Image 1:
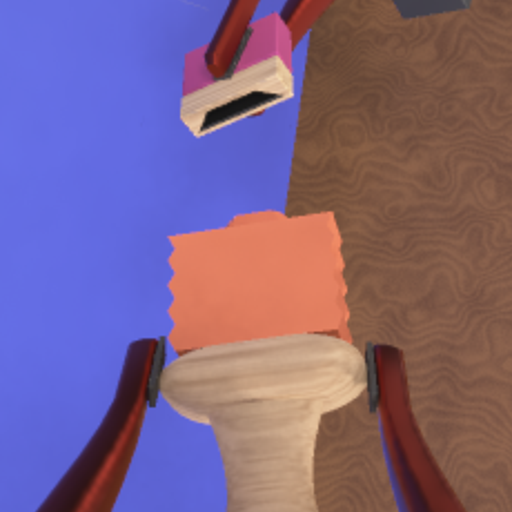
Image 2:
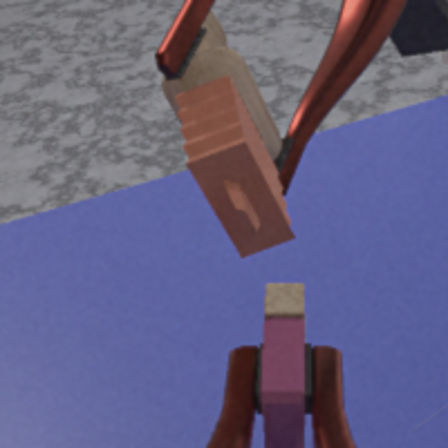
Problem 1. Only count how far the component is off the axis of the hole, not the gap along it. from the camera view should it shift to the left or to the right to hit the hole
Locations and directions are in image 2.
to the right
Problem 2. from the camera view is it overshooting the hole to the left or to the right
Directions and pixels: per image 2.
to the left
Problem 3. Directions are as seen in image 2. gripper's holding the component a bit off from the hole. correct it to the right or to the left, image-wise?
to the right
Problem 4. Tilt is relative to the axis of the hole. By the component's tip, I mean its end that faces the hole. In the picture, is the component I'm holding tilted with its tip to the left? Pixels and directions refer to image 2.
No
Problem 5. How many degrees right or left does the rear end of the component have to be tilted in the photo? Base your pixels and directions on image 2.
12° right.
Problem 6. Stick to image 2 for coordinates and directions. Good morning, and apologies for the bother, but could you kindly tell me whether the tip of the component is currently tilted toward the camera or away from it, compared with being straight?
Toward
